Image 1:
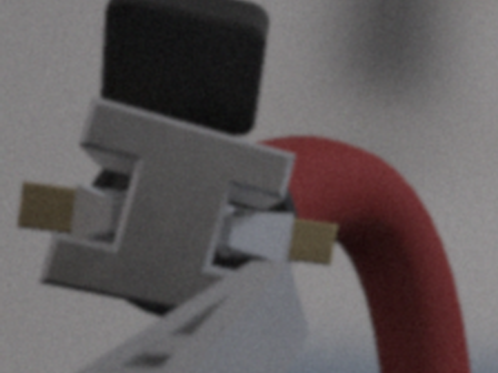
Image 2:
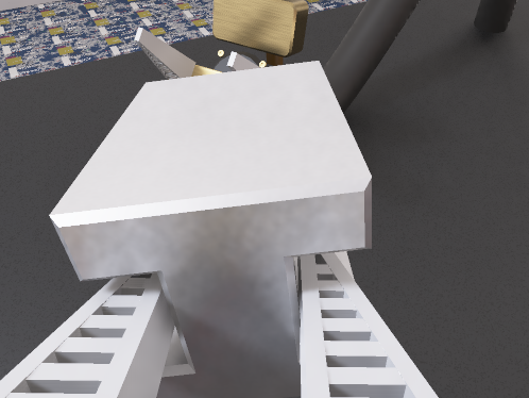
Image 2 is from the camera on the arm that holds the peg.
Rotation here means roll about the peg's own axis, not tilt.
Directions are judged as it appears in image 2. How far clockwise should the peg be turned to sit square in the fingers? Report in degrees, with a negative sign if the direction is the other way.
7

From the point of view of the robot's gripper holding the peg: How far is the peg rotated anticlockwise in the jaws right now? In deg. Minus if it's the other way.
7

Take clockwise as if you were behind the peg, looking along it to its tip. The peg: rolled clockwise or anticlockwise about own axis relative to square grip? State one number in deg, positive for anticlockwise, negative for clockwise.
7

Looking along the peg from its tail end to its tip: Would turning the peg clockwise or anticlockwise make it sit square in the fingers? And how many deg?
clockwise, 7°
